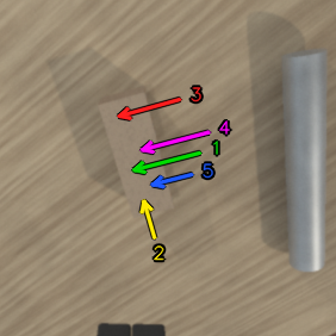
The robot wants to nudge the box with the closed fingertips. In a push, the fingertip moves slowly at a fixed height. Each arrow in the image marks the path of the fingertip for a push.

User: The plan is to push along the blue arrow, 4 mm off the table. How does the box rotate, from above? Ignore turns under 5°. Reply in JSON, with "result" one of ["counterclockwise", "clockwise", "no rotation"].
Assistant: {"result": "clockwise"}

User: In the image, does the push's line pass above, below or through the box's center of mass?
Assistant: Below it

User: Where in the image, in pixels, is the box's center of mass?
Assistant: (138, 153)

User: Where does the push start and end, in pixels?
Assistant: From (191, 174) to (153, 184)
